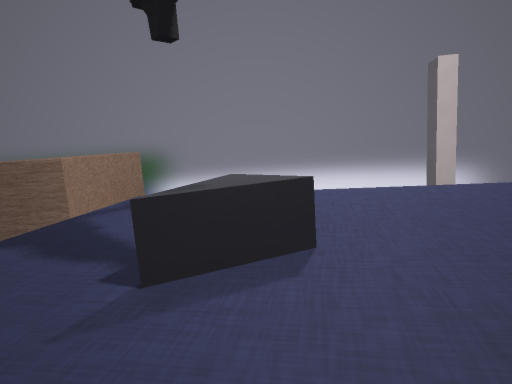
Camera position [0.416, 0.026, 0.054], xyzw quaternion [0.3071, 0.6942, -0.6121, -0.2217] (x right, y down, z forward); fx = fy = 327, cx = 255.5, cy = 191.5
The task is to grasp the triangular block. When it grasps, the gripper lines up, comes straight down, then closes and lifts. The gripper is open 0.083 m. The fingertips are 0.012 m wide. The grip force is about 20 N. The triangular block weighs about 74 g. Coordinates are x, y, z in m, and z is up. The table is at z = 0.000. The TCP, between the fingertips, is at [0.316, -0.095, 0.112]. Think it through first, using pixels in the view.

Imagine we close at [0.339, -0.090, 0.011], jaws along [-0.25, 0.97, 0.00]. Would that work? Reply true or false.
Open fingertips: [139, 236] and [289, 257]
Their height above the table: 0.011 m
Way in: clear.
The fingers overlap it by 0.025 m from their tips.
Width at the pads: 0.025 m
Once gripped, the pads press on it about 20° from head-on.
Weight: about 74 g
Center of mass: [234, 216], 0.024 m horizontally from the middle of where it's gripped
The pads can hold that.
Answer: true
